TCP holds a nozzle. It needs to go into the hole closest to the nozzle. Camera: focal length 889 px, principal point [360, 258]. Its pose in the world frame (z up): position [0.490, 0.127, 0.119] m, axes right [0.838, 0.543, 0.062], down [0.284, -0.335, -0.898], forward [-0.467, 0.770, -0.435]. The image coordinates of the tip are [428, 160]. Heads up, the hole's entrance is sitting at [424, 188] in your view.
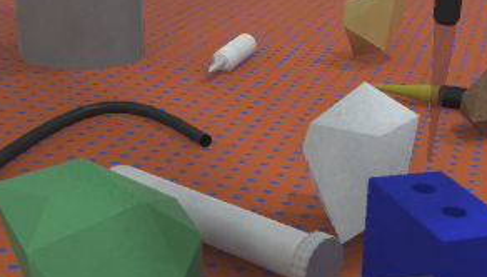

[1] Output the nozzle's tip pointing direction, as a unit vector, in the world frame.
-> [-0.04, 0.04, -1.00]

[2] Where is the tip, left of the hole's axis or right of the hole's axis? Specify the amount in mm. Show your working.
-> Tip at [428, 160], hole at [424, 188]
Gap along the axis ≈ 7.9 mm
Pushed straight in, it lands at [425, 189]
Its miss has a component of 1.2 px right
Scale that way ≈ 3.89 px/mm
Offset = 1.2 / 3.89 = 0.3 mm
Answer: right, 0.3 mm

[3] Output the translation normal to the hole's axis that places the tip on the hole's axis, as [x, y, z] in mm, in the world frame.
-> [-0.5, 0.3, 0.0]

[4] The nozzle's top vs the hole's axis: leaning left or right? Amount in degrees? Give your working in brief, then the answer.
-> Tip at [428, 160]
30 mm back along its center line: [443, 43]
If it were straight, that would be at [440, 41]
The difference has a component of 2.5 px right
At about 4.21 px/mm, that's 2.5 / 4.21 = 0.6 mm
Its top leans asin(0.6 / 30) = 1° that way, so its tip points left
Answer: right, 1 degree

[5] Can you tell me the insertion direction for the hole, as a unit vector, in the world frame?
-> [0.00, 0.00, -1.00]
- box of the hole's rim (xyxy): [412, 184, 437, 193]
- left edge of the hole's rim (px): [412, 187]
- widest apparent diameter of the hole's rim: 25 px
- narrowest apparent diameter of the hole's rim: 9 px
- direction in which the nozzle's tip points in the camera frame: [-0.08, 0.87, 0.49]
